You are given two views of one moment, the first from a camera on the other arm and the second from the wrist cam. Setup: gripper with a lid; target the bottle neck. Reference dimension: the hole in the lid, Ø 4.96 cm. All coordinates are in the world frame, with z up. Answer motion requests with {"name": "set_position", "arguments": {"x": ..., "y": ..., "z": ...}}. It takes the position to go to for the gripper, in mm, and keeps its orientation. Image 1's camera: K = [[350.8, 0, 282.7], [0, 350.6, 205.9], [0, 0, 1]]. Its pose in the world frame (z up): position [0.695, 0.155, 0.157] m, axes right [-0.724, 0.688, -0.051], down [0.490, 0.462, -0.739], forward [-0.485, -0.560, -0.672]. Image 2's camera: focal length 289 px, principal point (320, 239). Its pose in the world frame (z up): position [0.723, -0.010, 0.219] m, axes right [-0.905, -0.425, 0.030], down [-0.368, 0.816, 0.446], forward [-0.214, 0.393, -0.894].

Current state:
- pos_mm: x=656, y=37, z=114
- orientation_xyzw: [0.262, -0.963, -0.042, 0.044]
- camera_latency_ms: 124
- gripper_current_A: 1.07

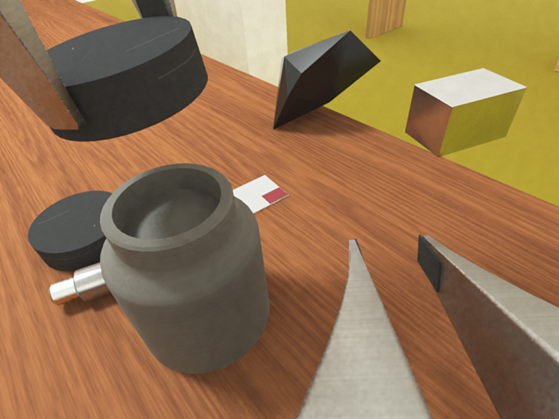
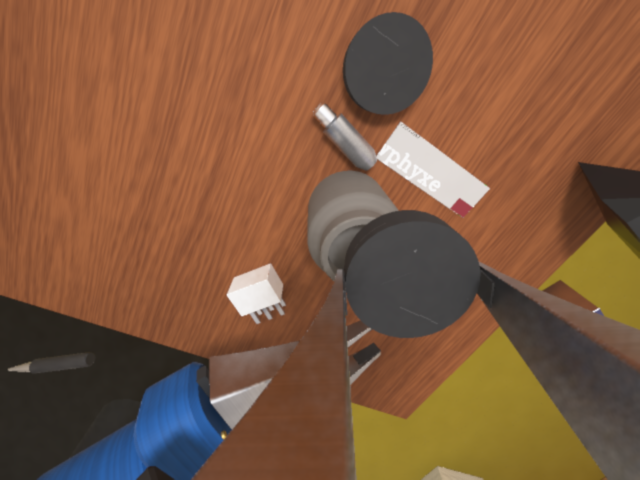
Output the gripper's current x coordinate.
656
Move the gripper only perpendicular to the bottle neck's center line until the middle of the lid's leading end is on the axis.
{"name": "set_position", "arguments": {"x": 662, "y": 54, "z": 114}}
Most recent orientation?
[0.262, -0.963, -0.042, 0.044]
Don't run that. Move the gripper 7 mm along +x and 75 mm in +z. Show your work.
Now at x=656, y=37, z=114
Move by x=7, y=0, z=75
x: 656 + 7 = 663
y: 37 + 0 = 37
z: 114 + 75 = 189
So: {"name": "set_position", "arguments": {"x": 663, "y": 37, "z": 189}}
